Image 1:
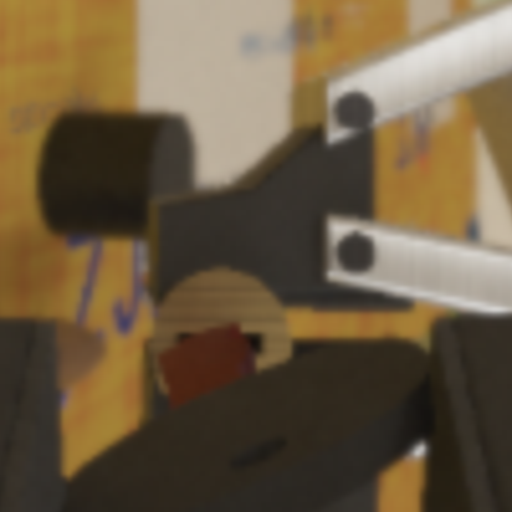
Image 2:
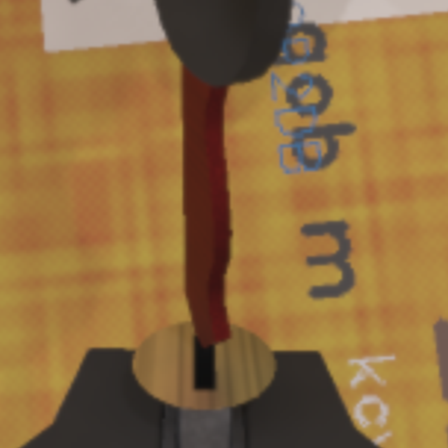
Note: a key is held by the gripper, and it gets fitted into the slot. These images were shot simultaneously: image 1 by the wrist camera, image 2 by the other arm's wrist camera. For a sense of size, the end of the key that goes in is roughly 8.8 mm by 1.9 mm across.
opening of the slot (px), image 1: (220,344)
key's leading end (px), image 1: (198,342)
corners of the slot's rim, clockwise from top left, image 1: (176,333), (264,332), (264,356), (176,357)
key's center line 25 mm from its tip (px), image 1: (222,390)
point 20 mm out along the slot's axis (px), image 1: (217,377)
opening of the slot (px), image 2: (204,361)
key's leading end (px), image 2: (207,337)
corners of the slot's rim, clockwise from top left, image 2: (193,334), (213,334), (217,390), (193,390)
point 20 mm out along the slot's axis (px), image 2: (206,180)
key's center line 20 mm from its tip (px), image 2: (206,169)
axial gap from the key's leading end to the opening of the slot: 1.2 mm
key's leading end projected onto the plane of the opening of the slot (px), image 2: (207,348)
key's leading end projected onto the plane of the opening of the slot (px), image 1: (199,341)
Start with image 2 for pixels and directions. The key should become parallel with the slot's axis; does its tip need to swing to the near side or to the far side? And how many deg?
6° to the near side
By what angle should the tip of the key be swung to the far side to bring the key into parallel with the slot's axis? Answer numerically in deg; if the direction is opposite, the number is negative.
-6
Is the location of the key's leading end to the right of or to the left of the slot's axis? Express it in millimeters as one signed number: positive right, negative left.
0.3
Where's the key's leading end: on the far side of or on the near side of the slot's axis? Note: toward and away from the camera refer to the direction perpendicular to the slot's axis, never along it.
far side
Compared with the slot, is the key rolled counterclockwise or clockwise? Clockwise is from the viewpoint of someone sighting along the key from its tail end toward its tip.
counterclockwise
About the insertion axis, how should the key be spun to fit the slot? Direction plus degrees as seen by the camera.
CW 21°
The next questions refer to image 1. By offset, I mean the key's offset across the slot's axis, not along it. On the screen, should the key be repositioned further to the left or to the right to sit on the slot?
It should be repositioned further to the right.
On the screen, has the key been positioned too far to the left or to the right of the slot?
It has been positioned too far to the left.
